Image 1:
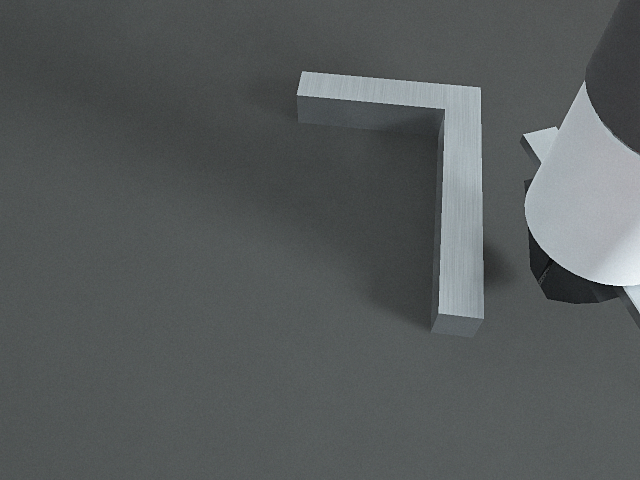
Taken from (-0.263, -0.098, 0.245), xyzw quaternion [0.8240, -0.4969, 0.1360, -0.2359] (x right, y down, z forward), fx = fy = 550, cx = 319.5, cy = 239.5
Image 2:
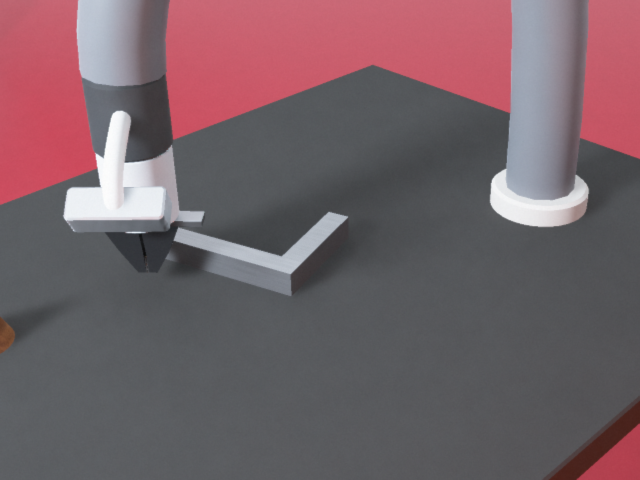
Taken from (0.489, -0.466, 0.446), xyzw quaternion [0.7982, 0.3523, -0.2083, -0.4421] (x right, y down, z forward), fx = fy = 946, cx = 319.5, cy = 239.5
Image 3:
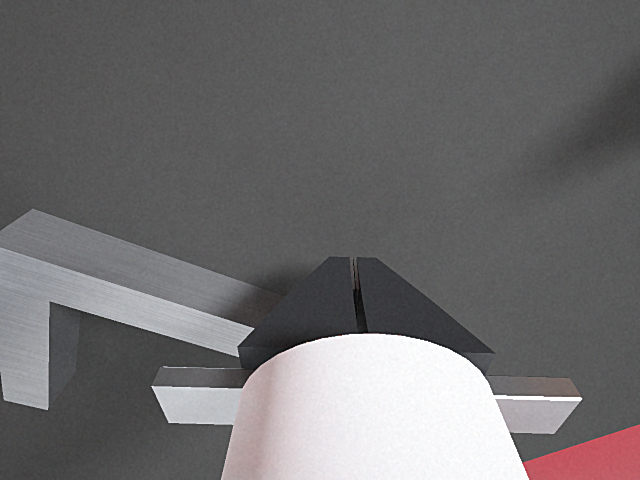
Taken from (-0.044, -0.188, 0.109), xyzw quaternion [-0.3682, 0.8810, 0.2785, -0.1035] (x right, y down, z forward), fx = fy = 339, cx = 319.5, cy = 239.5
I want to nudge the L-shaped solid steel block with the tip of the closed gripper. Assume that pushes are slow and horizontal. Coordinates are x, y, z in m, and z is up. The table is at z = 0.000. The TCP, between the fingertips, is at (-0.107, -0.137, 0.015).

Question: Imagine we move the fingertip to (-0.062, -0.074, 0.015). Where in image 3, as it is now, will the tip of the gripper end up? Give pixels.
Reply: (151, 296)

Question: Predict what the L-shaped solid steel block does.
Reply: It slides along with almost no turn.

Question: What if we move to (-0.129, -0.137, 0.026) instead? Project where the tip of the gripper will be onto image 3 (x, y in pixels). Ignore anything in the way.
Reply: (392, 327)

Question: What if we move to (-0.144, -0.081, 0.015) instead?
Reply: (314, 380)

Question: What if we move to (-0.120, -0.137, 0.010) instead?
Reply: (372, 284)

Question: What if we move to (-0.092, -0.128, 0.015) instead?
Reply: (302, 265)
